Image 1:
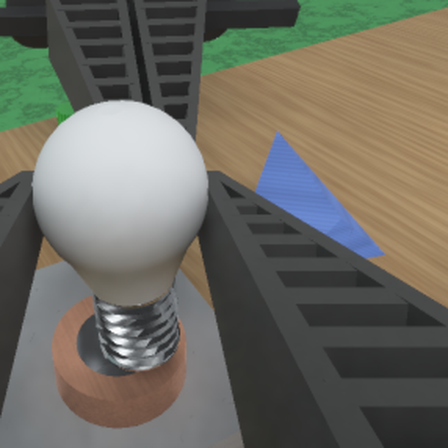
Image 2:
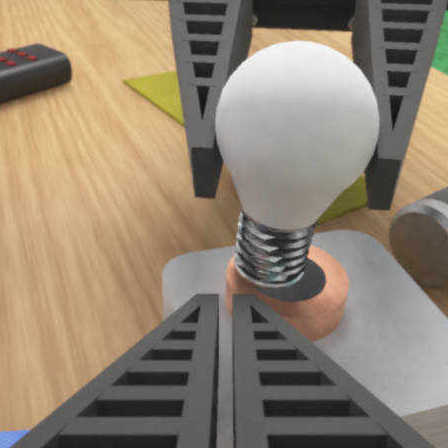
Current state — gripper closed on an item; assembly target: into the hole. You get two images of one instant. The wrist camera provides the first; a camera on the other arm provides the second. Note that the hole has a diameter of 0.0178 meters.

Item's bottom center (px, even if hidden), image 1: (140, 339)
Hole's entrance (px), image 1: (118, 338)
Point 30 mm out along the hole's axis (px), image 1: (110, 221)
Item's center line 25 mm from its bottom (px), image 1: (127, 239)
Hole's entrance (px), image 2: (287, 275)
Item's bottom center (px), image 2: (268, 265)
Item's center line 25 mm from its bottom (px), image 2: (286, 174)
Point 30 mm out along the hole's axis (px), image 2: (302, 160)
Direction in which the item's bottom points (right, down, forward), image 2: [-0.11, 0.83, 0.55]
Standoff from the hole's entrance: 1.1 mm
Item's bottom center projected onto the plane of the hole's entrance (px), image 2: (268, 269)
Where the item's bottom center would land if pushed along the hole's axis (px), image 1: (140, 343)
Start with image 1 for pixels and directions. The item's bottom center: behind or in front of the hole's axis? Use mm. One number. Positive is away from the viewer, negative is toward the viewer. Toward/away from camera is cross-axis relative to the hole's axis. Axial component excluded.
-1.5
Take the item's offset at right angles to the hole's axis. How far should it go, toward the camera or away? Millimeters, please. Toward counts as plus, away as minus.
-1.5 mm
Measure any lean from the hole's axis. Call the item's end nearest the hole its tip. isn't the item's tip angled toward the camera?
yes
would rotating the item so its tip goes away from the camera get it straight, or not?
yes
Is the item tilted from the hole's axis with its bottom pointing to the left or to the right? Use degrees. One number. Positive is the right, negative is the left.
4
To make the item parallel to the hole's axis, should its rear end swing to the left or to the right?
Right
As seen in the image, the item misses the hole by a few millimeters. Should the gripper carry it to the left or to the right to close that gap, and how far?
To the left, 4.5 mm
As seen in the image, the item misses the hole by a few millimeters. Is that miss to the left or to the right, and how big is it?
To the right, 4.5 mm
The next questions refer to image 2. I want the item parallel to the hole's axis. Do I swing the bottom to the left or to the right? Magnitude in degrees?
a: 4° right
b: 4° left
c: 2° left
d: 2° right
a
